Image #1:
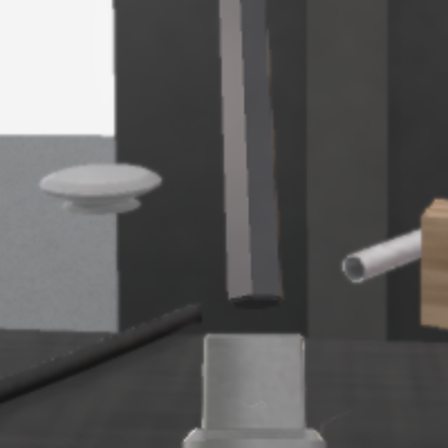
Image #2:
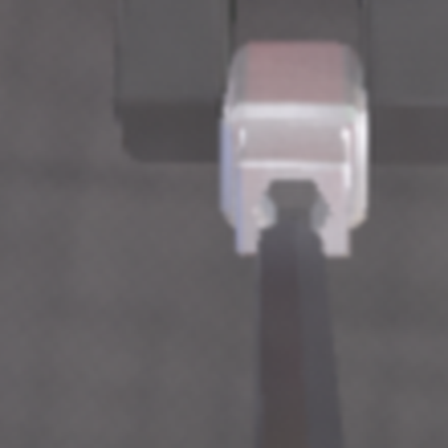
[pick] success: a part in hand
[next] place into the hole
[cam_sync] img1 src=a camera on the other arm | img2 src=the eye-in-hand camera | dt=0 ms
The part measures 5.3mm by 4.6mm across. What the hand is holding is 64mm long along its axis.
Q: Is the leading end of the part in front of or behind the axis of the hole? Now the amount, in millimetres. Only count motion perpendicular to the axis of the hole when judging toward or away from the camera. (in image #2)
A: Behind, 1.4 mm
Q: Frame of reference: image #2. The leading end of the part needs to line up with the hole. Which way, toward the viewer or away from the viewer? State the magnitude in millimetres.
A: Toward, 1.4 mm
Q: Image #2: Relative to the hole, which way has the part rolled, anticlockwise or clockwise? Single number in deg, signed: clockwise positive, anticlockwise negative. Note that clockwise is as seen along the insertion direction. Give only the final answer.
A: -22
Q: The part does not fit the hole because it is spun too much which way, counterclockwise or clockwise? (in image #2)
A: counterclockwise
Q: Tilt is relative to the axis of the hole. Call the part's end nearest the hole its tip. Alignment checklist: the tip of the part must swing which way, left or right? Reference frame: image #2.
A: right
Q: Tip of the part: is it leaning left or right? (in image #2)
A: Left.
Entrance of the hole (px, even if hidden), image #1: (253, 340)
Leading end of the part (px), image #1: (256, 304)
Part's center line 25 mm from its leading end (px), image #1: (245, 51)
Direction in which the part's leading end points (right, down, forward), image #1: [0.04, 0.89, -0.46]
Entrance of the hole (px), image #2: (292, 211)
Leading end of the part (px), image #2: (288, 249)
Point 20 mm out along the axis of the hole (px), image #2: (288, 344)
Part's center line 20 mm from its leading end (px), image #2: (296, 394)
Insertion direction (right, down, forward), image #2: [0.02, -0.17, 0.99]
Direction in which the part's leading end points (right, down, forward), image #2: [-0.02, -0.17, 0.99]
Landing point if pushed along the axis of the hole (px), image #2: (289, 229)
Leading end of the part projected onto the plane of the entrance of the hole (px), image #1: (256, 343)
